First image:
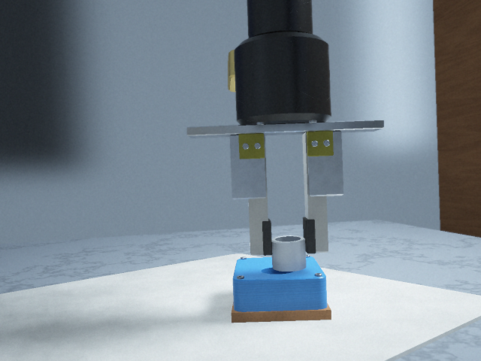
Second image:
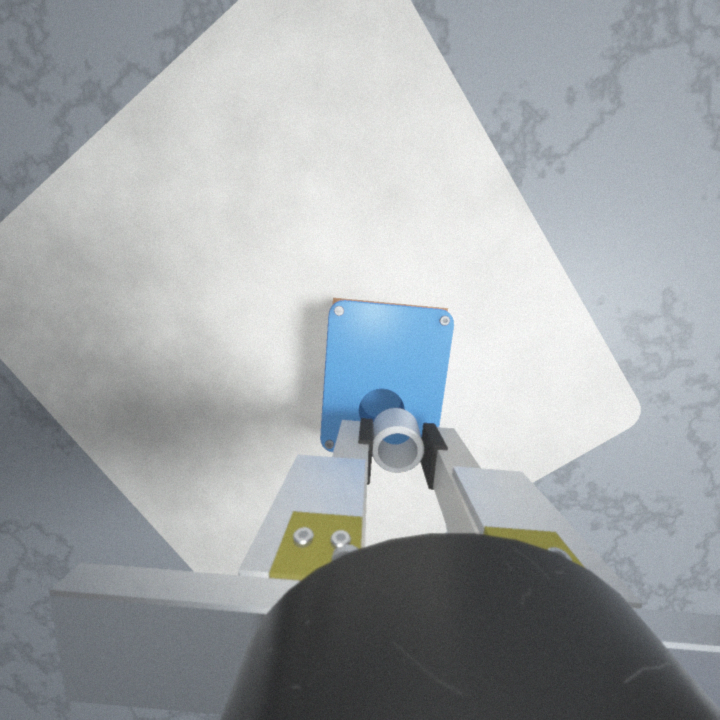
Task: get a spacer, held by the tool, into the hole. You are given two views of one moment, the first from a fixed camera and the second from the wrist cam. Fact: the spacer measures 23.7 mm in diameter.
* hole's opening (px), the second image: (381, 410)
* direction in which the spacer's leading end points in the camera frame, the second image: [0.05, -0.24, 0.97]
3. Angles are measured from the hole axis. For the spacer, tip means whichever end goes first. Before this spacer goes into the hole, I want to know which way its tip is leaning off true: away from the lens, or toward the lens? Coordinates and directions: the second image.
Toward the lens
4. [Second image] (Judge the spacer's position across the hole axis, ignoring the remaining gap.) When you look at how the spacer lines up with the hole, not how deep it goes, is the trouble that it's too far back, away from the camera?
Yes
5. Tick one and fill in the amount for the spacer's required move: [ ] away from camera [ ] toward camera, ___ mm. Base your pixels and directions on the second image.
Toward camera, 9.4 mm
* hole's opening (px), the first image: (277, 270)
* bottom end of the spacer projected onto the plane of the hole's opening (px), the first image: (289, 272)
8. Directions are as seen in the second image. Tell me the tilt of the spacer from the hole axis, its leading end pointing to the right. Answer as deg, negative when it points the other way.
2
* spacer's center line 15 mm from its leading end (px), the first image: (288, 245)
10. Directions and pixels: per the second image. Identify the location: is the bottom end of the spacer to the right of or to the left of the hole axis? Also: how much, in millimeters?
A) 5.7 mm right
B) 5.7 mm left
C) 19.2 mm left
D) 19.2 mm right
A
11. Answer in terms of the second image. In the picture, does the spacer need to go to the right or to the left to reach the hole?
It needs to go to the left.
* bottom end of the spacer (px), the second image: (395, 429)
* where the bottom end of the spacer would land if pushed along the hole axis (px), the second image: (394, 426)
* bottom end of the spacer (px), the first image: (289, 266)
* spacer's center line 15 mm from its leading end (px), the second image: (397, 445)
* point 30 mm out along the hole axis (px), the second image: (383, 436)
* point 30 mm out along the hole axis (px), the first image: (276, 228)
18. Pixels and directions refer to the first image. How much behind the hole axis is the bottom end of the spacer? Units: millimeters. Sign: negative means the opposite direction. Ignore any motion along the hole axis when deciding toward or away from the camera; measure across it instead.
-7.4
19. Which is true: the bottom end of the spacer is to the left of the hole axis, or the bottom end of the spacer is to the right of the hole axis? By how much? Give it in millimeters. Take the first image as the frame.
right, 8.1 mm
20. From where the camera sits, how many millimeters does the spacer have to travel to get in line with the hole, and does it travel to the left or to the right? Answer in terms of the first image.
8.1 mm, to the left
